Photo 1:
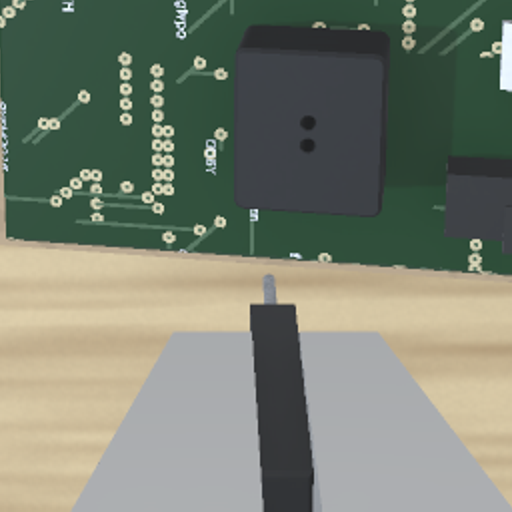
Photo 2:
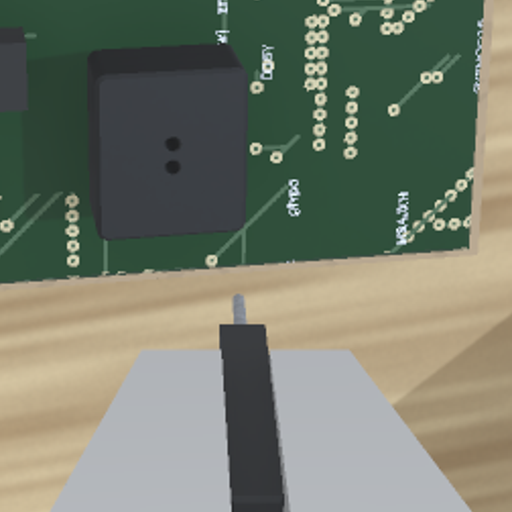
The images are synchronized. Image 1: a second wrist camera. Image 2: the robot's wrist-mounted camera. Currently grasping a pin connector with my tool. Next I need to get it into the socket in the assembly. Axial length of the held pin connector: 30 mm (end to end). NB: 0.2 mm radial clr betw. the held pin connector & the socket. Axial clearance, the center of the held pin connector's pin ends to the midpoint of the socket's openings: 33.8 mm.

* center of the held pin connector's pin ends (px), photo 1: (268, 293)
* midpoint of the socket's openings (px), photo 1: (308, 134)
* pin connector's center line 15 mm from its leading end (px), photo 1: (276, 391)
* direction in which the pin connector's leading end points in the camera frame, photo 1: [0.00, -0.29, 0.96]
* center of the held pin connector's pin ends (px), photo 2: (238, 313)
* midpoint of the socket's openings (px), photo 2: (172, 156)
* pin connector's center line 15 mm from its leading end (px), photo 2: (246, 414)
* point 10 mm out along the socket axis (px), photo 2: (188, 197)
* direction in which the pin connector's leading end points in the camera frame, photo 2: [0.00, -0.29, 0.96]
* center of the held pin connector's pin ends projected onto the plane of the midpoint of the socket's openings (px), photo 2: (173, 152)
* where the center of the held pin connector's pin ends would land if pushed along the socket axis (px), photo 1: (307, 138)
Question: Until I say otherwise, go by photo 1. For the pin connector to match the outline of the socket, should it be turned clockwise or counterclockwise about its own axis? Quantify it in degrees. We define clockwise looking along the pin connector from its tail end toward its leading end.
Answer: 0°
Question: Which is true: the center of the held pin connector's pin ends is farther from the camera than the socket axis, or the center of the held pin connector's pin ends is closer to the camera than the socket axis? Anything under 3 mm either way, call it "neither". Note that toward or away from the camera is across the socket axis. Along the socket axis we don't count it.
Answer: neither
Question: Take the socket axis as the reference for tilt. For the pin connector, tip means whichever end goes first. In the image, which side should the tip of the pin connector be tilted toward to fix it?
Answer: Right
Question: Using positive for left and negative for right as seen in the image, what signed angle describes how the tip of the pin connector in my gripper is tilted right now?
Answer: 9°
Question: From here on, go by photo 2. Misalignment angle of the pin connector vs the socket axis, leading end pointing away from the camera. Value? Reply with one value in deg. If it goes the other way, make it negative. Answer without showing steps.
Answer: 3
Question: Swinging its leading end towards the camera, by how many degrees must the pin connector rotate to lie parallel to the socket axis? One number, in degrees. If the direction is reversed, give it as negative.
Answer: 3
